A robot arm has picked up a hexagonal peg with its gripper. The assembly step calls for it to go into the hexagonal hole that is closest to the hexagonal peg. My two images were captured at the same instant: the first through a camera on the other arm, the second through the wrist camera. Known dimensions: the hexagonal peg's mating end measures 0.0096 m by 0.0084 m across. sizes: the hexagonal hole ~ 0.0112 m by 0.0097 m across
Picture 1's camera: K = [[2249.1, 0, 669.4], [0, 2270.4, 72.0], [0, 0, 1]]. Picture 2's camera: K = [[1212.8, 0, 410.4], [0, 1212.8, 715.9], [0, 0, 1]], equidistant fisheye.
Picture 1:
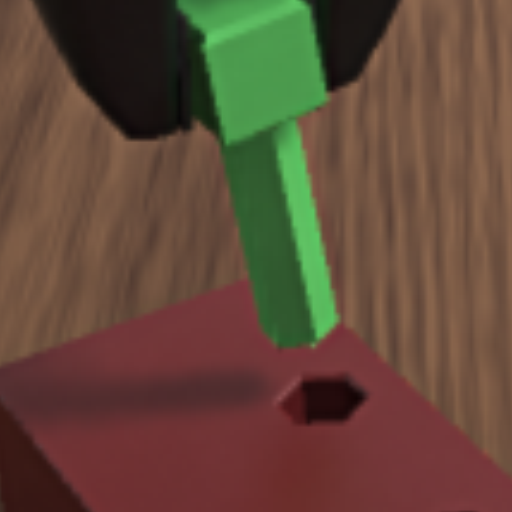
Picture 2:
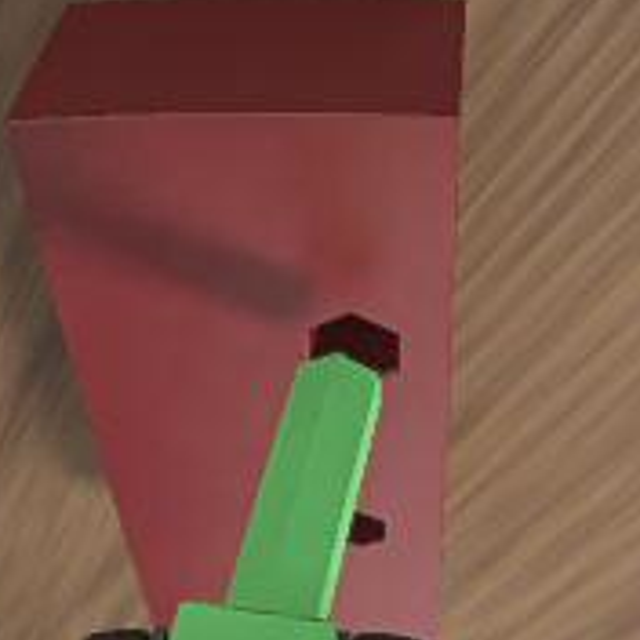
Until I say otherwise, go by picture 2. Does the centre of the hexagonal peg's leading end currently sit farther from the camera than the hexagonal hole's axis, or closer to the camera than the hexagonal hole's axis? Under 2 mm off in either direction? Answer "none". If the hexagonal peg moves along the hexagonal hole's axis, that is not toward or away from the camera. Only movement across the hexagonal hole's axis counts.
Closer
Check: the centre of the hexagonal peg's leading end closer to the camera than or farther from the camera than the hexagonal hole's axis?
Closer
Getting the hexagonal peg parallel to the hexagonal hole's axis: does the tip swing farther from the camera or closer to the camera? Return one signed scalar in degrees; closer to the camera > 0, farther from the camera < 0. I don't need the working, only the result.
-1
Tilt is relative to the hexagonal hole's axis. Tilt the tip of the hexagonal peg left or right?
Left
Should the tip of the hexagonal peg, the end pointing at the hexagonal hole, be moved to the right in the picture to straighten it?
No
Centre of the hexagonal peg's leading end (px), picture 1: (300, 328)
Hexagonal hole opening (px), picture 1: (322, 398)
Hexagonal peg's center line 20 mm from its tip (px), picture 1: (271, 196)
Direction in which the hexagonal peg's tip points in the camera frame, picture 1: [0.09, 0.86, 0.51]
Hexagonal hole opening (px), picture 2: (351, 352)
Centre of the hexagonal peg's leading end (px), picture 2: (340, 383)
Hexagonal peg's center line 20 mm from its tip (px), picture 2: (297, 534)
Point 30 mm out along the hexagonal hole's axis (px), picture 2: (324, 572)
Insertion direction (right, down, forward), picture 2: [0.06, -0.88, 0.47]
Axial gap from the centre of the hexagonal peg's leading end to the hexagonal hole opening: 9 mm
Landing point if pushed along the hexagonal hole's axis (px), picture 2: (347, 327)
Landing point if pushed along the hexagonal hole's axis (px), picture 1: (305, 384)
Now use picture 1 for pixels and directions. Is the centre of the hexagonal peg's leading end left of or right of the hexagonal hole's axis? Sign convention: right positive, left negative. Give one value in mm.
-2
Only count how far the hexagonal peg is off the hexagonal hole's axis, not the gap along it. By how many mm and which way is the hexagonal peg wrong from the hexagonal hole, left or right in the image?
2 mm left
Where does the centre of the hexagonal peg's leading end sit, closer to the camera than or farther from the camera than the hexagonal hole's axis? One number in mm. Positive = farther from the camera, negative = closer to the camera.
3
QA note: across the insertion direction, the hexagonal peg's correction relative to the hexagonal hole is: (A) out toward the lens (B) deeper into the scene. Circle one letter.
A
